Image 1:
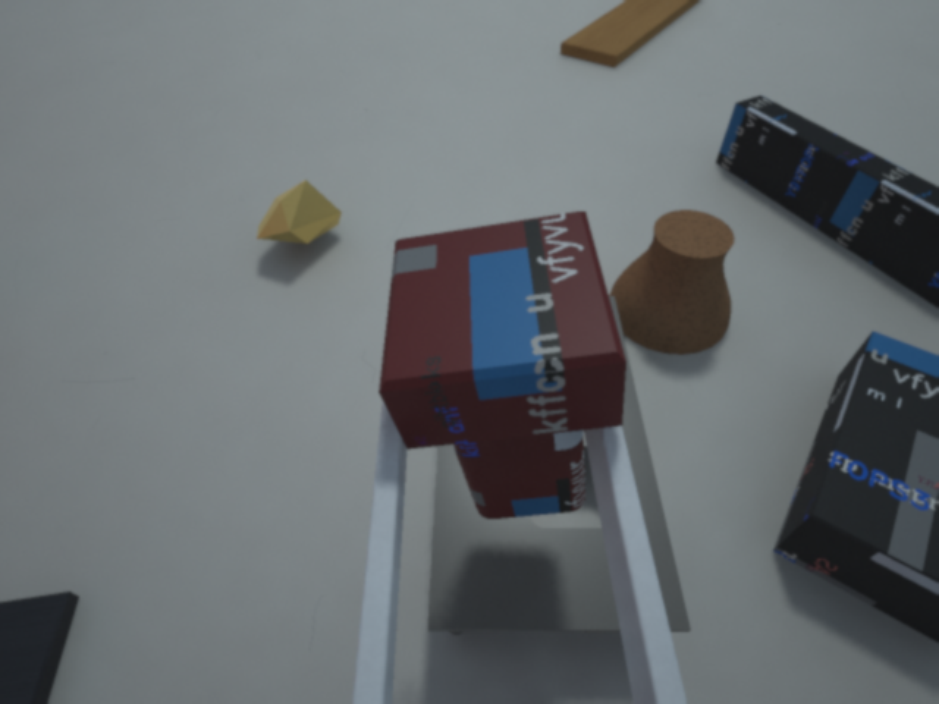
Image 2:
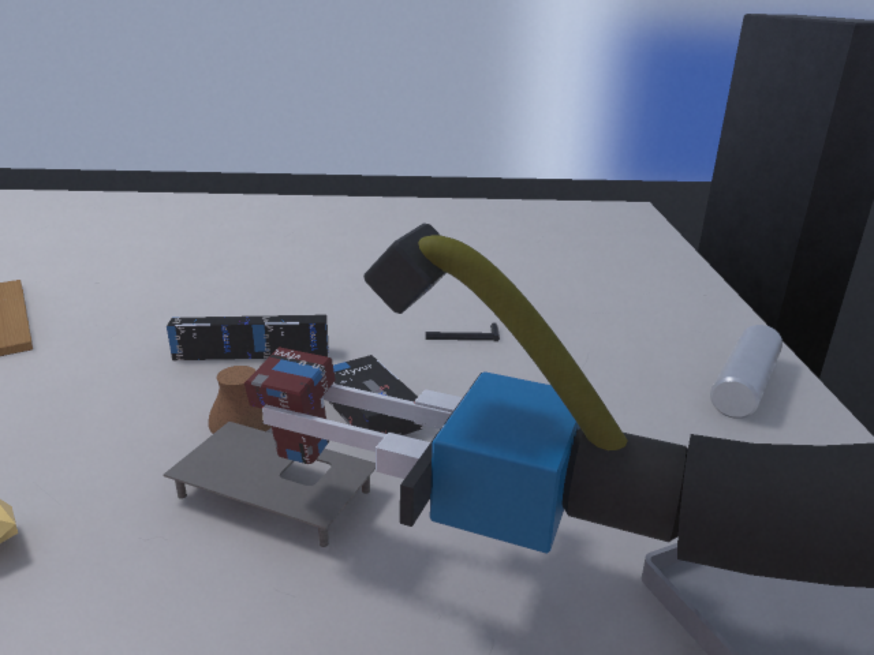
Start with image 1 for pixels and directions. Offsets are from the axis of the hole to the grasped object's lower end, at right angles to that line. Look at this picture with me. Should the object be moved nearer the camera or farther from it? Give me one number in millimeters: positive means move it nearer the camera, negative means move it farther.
-13.1 mm
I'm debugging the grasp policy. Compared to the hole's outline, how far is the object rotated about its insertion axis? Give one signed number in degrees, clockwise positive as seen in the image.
-2°
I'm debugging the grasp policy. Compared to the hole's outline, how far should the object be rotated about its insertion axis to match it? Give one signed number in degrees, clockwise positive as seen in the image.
2°
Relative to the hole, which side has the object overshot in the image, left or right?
Left
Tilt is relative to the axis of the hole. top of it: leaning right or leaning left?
left
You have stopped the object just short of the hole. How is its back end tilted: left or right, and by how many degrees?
Left, 8°
